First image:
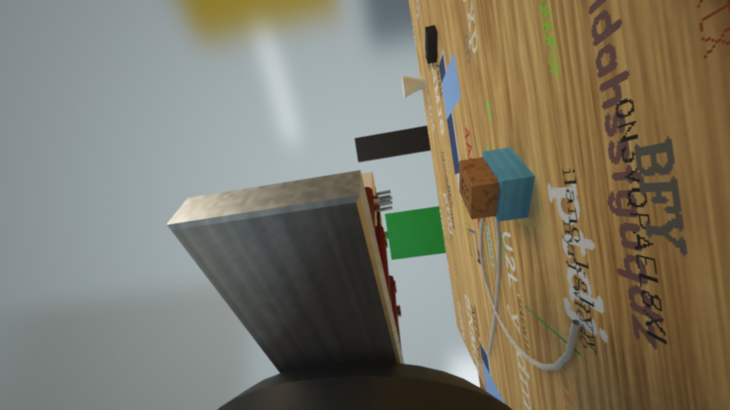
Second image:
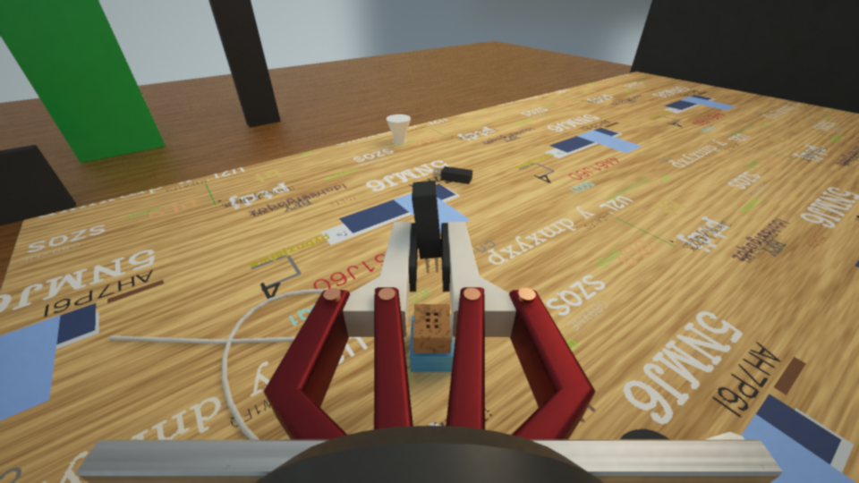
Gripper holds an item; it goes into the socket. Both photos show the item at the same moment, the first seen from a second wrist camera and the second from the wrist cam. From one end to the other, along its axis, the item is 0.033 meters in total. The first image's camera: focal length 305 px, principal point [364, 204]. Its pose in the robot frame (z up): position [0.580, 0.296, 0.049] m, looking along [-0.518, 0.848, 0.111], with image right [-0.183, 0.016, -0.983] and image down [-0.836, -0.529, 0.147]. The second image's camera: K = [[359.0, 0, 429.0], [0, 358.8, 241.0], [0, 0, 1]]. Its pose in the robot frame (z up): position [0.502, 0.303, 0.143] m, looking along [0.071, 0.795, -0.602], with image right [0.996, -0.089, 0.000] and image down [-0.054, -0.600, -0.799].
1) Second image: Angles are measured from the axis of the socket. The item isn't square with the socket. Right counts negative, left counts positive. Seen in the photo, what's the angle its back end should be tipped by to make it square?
-5°
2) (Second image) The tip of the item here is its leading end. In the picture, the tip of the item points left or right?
right
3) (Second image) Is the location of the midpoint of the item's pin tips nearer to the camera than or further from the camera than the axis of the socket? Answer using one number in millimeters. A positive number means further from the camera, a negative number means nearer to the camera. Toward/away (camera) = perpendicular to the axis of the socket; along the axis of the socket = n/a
0.7
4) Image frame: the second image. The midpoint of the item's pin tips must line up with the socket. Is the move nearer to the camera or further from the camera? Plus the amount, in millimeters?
Nearer, 0.7 mm
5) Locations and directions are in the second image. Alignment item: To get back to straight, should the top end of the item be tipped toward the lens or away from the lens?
The top end should be tipped 4° toward the lens.
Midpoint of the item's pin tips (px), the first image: [391, 199]
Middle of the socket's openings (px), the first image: [464, 189]
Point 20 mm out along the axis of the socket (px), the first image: [416, 196]
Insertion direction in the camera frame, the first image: [0.98, -0.15, -0.11]
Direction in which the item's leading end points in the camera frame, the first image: [0.96, -0.18, -0.22]
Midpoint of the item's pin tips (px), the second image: [432, 266]
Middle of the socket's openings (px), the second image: [432, 320]
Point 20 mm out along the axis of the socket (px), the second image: [432, 287]
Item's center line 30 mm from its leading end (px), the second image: [424, 196]
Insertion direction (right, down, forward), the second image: [0.00, 0.80, 0.60]
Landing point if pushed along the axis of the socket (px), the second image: [432, 318]
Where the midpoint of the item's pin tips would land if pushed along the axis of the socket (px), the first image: [464, 188]
